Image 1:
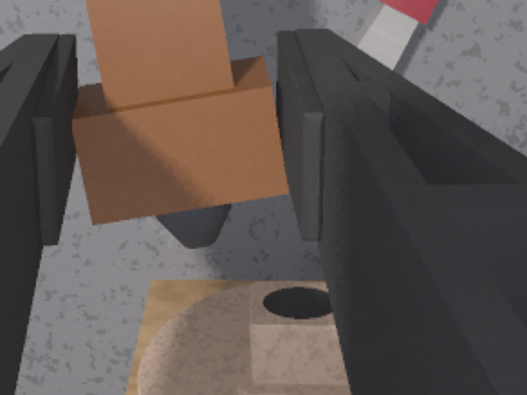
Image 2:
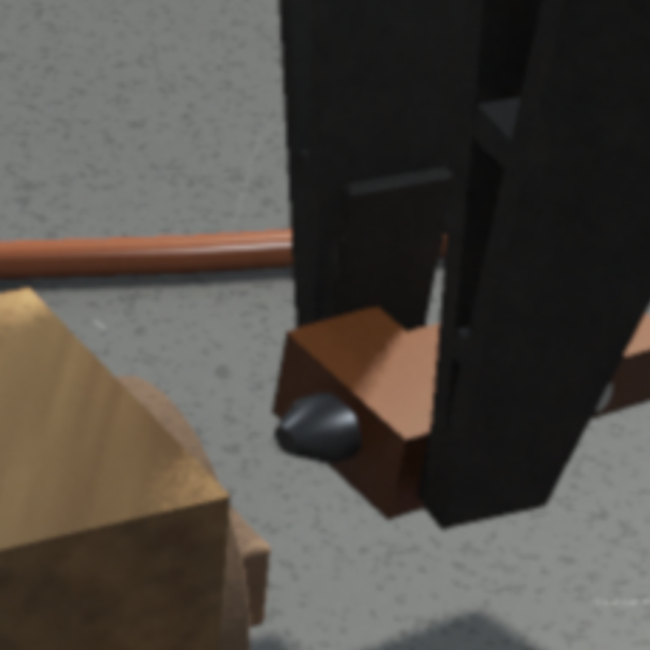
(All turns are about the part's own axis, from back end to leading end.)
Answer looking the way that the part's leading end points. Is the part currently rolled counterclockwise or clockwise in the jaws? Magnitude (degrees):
0°

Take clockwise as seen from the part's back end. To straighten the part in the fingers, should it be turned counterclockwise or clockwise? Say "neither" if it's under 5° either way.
neither

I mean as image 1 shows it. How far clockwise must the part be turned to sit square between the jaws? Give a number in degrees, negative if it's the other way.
0

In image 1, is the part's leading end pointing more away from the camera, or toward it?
away
